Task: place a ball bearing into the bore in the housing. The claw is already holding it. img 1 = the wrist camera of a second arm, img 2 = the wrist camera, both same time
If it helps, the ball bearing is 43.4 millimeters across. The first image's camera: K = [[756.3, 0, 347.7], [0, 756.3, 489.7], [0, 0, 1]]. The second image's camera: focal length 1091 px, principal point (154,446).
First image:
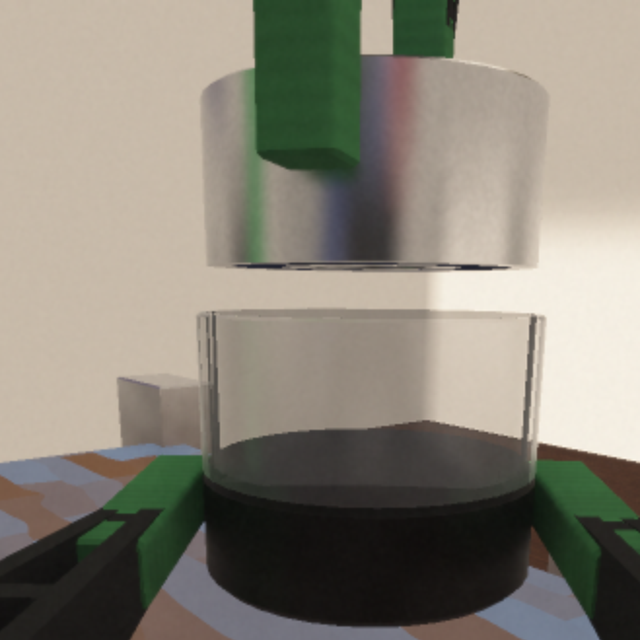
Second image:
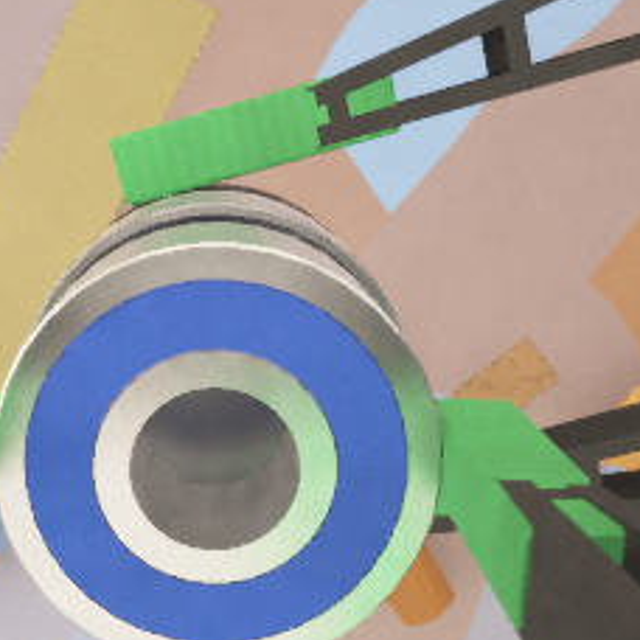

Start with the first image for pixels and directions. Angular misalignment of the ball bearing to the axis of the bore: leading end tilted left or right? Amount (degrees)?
0 deg
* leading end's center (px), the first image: (371,267)
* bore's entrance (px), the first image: (370,312)
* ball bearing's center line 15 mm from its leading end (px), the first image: (373,146)
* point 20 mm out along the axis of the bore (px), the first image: (372,153)
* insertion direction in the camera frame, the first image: [-0.01, 0.97, 0.26]
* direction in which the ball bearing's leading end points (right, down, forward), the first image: [-0.01, 0.97, 0.26]
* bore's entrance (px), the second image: (214,403)
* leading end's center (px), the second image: (214,416)
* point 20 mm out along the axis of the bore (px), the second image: (214,453)
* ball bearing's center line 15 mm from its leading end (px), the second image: (214,456)
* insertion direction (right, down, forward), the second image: [0.05, -0.29, 0.96]
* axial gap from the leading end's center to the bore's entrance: 5.9 mm
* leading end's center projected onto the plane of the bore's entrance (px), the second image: (214,403)
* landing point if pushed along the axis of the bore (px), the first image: (370,312)

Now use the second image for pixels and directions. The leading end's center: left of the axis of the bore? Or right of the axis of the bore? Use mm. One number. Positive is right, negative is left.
0.0

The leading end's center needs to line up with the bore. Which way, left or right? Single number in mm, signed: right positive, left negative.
0.0
